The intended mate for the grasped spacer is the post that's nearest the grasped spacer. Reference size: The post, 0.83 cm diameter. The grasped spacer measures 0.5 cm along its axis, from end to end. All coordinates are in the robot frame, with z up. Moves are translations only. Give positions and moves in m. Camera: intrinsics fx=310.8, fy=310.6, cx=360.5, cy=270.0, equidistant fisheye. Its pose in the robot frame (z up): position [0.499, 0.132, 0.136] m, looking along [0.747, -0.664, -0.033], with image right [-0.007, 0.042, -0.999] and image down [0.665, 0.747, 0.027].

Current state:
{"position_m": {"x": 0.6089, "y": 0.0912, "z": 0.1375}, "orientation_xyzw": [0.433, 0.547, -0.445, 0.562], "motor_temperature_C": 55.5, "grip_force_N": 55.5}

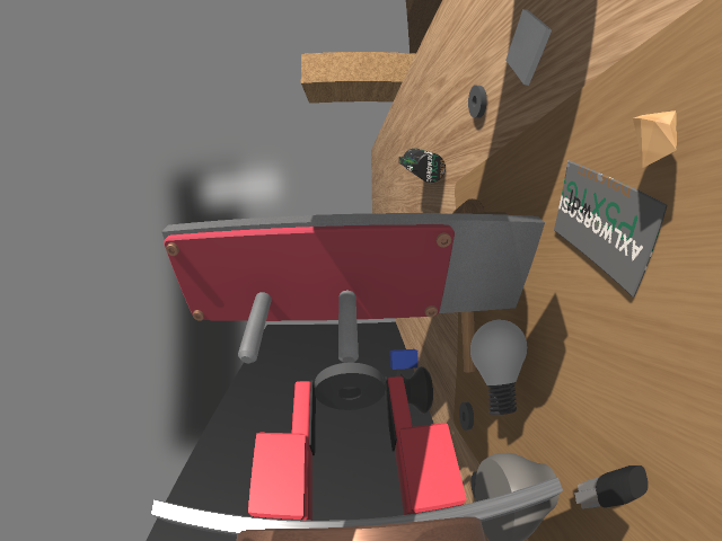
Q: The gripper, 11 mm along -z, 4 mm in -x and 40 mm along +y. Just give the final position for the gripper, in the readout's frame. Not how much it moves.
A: {"x": 0.6049, "y": 0.1312, "z": 0.1265}
